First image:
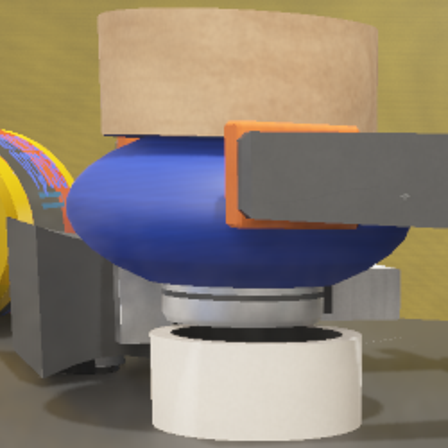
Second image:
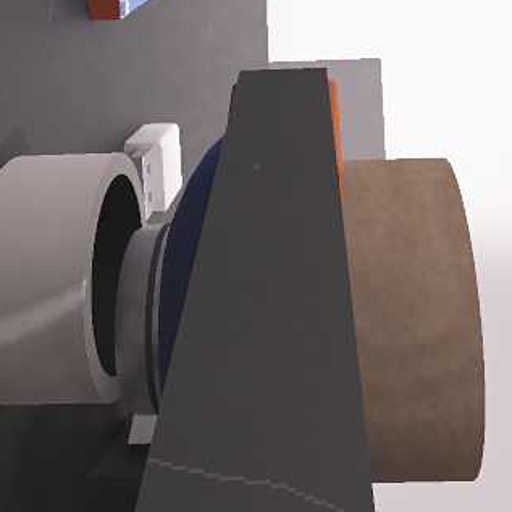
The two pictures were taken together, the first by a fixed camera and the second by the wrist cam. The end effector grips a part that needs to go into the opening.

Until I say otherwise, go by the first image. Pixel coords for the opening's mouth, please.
x=257, y=332
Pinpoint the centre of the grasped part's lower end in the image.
x=243, y=319
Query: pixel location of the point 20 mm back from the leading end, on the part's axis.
x=242, y=201
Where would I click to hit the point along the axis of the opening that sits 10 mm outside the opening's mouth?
x=256, y=272
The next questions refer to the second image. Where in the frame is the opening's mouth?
x=120, y=271
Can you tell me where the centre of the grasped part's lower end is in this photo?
x=137, y=316
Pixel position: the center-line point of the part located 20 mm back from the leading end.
x=267, y=312
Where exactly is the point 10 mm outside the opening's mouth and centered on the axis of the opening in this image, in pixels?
x=187, y=269
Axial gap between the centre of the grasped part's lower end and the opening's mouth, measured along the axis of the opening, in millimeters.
1.3 mm
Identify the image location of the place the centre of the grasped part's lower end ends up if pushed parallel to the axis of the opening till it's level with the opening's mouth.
x=129, y=316
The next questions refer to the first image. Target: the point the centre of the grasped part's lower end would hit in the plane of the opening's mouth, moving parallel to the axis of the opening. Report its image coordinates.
x=243, y=327
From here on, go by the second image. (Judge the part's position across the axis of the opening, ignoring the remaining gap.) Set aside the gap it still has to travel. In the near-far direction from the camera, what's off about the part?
It's too far from the camera.
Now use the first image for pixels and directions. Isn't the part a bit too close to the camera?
No
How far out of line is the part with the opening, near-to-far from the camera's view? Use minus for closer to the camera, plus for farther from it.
+9.0 mm
